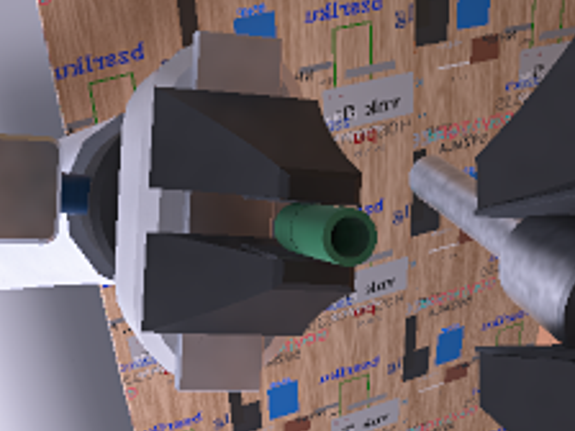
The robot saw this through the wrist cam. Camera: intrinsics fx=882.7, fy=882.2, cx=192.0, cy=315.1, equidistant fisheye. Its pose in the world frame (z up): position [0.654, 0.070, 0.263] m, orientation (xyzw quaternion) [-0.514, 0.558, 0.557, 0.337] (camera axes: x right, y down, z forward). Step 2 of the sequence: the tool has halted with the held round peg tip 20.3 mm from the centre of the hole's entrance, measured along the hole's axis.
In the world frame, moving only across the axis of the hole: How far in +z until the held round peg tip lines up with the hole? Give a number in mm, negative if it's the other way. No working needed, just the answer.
6.4

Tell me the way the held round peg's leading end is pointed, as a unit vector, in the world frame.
[0.24, 0.96, -0.11]

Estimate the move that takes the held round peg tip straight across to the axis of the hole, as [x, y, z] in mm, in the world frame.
[-8.9, 0.1, 6.4]

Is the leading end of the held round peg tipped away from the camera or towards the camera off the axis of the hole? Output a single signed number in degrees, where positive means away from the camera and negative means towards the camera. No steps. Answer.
0

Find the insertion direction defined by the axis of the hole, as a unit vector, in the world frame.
[0.00, 1.00, -0.01]

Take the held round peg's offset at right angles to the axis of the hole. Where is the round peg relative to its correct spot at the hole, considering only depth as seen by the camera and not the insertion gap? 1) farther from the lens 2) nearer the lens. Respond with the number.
1
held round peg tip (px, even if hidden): (427, 175)
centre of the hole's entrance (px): (350, 237)
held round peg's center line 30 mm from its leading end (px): (529, 247)
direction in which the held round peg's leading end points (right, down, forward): [-0.15, -0.41, 0.90]
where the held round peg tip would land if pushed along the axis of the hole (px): (373, 175)
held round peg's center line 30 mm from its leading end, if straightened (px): (543, 178)
